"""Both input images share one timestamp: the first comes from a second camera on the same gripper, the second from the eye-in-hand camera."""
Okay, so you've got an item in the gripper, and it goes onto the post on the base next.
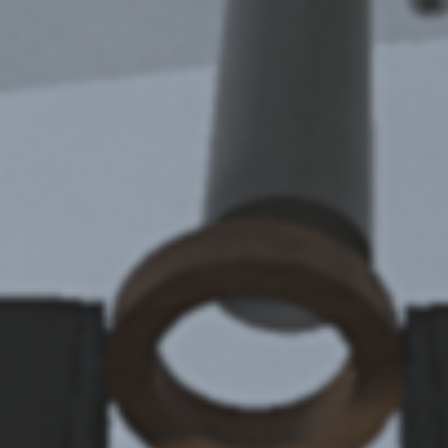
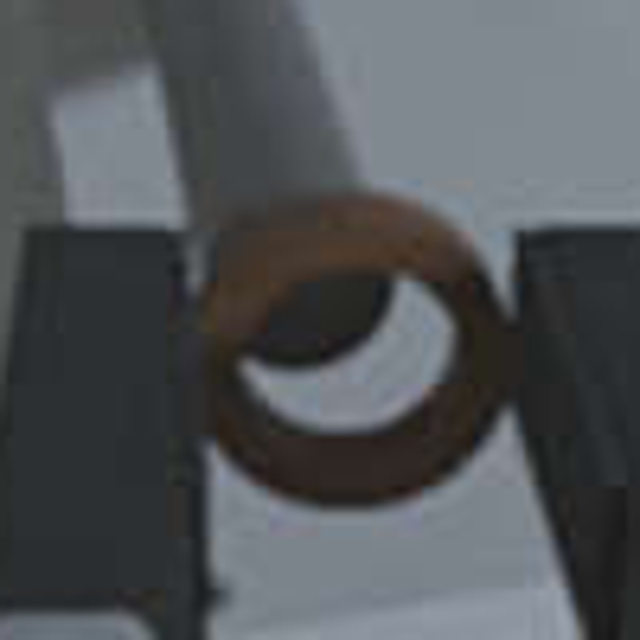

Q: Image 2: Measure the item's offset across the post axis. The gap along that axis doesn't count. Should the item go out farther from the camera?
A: No

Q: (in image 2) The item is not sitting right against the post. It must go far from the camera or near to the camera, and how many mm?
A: Near to the camera, by 0.6 mm.
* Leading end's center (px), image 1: (253, 332)
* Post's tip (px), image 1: (285, 266)
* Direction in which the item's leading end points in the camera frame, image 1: [0.10, -0.53, 0.84]
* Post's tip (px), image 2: (299, 283)
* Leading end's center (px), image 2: (344, 334)
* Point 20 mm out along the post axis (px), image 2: (343, 438)
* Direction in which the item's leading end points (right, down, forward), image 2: [0.00, -0.29, 0.96]
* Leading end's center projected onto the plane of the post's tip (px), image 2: (329, 284)
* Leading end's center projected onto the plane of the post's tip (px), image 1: (257, 264)
